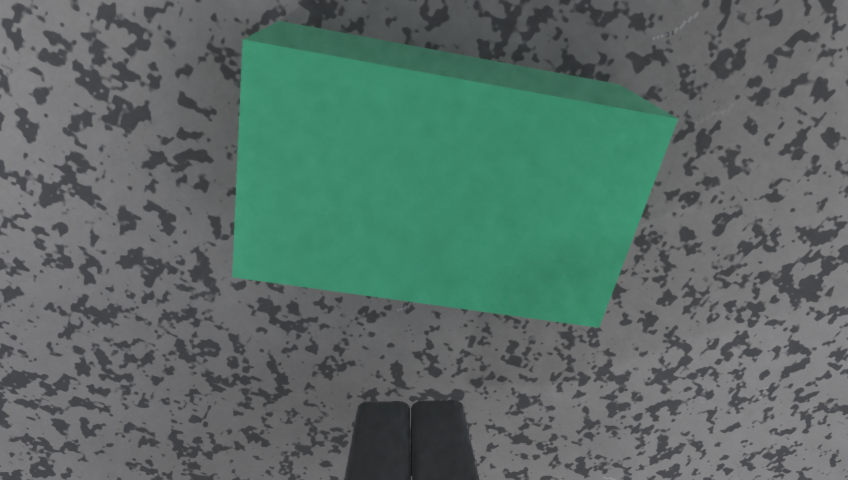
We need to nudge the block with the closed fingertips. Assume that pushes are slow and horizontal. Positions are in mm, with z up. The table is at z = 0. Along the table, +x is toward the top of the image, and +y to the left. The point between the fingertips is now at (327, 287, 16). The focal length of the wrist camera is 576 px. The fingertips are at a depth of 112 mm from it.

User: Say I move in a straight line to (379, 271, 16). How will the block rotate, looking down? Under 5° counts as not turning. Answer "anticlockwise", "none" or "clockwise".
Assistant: anticlockwise

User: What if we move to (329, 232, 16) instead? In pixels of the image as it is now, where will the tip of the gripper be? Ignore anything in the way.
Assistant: (693, 428)

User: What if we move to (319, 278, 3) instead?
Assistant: (451, 425)
